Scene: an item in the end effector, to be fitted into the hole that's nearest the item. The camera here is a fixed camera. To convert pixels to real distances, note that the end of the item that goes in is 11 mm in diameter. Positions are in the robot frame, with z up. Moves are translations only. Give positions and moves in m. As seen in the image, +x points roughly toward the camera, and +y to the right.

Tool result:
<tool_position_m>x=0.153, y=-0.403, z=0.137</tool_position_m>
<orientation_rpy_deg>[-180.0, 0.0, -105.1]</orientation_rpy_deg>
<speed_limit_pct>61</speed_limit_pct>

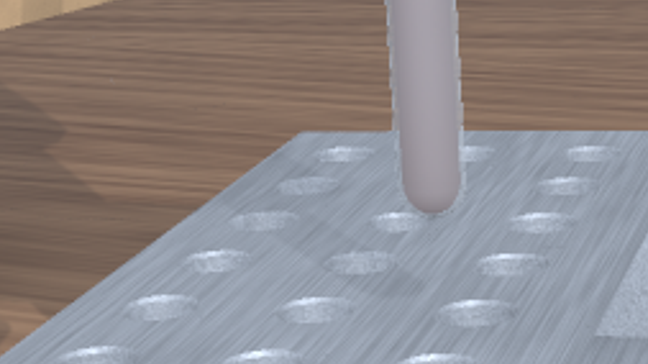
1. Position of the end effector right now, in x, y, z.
x=0.153, y=-0.403, z=0.137
